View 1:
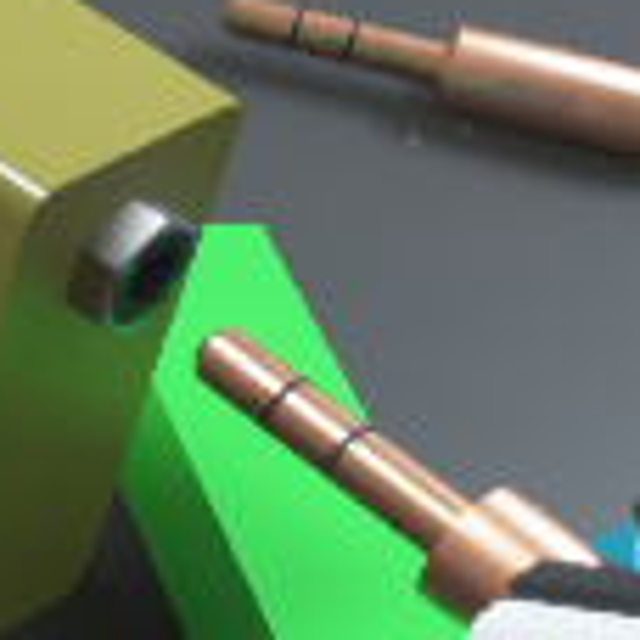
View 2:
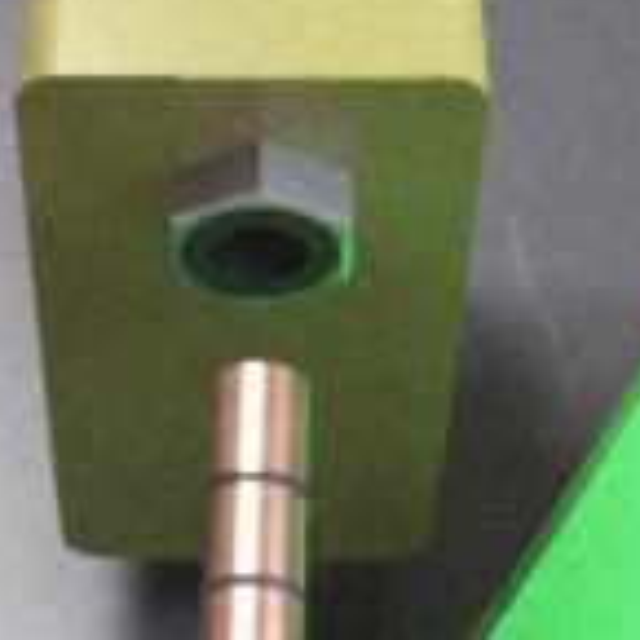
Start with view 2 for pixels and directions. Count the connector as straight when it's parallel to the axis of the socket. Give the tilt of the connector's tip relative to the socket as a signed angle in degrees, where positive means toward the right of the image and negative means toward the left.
+2°

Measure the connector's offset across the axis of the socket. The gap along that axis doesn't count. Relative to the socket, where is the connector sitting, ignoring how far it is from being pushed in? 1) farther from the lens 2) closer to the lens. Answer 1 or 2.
1

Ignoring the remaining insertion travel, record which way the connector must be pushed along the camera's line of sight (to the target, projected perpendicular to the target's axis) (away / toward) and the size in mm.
Toward, 3 mm
